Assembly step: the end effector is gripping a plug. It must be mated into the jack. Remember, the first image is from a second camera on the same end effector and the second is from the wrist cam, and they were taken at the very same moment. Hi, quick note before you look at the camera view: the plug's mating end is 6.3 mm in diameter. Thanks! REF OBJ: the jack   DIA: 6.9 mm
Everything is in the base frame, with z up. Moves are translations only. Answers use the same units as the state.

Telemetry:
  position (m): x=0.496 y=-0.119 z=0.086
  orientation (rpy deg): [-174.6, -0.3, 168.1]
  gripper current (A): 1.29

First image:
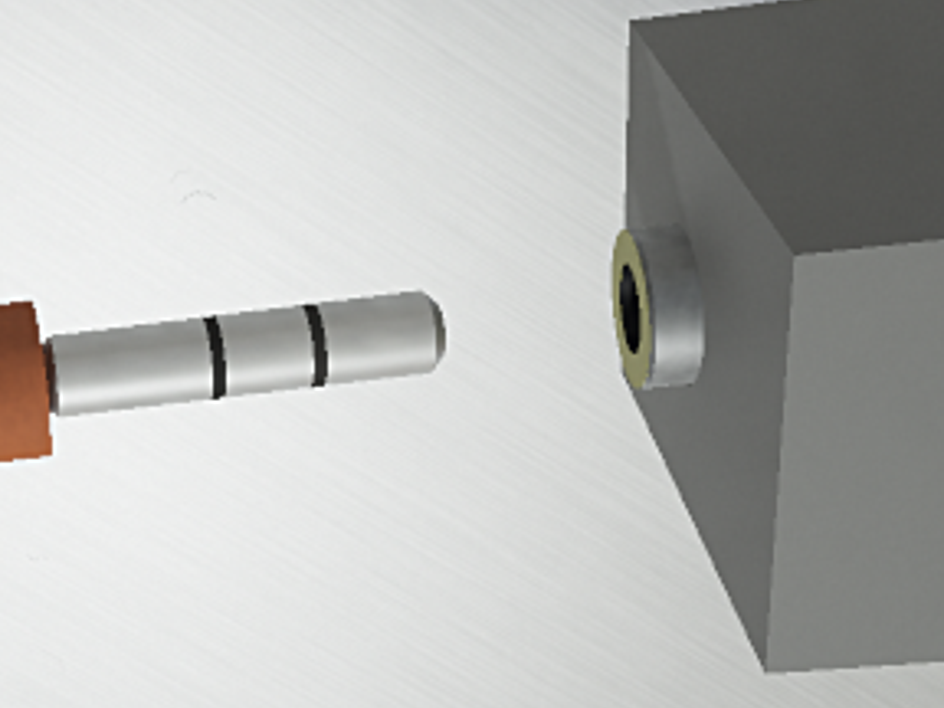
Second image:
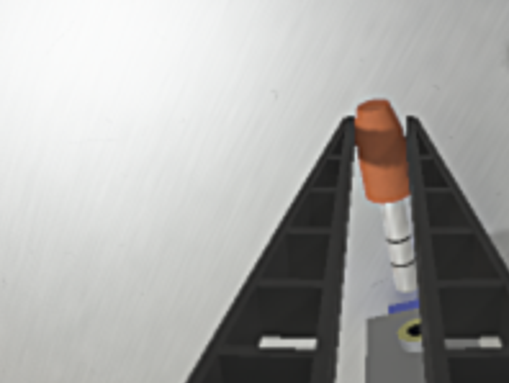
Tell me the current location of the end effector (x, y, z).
x=0.496 y=-0.119 z=0.086

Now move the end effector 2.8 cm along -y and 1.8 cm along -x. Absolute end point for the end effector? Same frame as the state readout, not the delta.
x=0.478 y=-0.147 z=0.086
